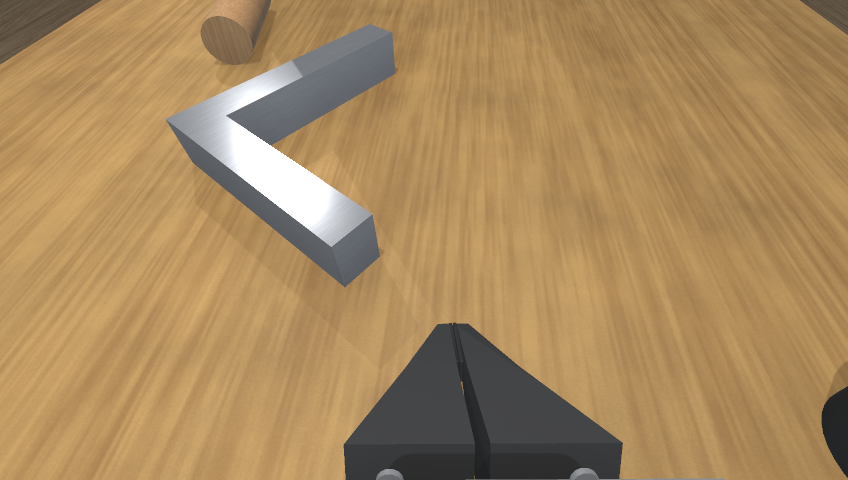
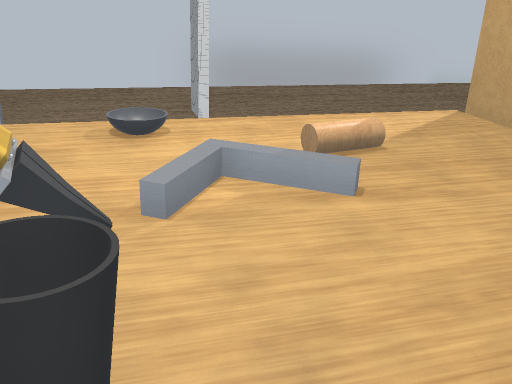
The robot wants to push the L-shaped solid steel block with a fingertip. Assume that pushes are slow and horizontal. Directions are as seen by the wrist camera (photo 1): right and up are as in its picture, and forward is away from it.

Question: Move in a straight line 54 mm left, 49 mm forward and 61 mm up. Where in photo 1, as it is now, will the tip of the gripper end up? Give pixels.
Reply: (345, 195)

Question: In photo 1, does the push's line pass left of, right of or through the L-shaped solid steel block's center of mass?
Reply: Through it

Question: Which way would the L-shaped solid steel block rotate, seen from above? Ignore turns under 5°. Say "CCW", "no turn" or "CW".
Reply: no turn
